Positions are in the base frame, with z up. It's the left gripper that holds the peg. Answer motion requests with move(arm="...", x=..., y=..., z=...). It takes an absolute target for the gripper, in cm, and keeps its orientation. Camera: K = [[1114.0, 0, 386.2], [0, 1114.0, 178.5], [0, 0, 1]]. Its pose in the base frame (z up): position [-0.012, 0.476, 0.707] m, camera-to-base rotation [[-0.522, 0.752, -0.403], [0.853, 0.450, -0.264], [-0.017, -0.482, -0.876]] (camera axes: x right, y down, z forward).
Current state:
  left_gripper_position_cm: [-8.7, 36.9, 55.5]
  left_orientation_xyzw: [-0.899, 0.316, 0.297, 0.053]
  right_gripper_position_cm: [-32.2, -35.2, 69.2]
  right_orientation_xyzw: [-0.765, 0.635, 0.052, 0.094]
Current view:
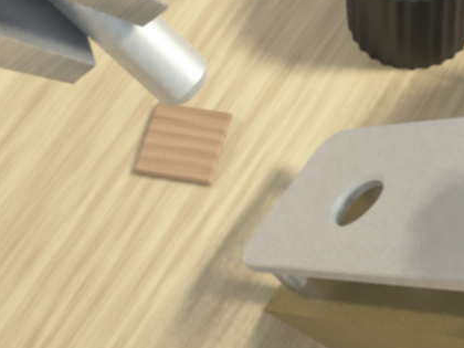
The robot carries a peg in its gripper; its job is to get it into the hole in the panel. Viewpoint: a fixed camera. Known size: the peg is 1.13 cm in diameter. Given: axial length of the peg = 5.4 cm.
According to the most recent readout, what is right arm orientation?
[-0.765, 0.635, 0.052, 0.094]
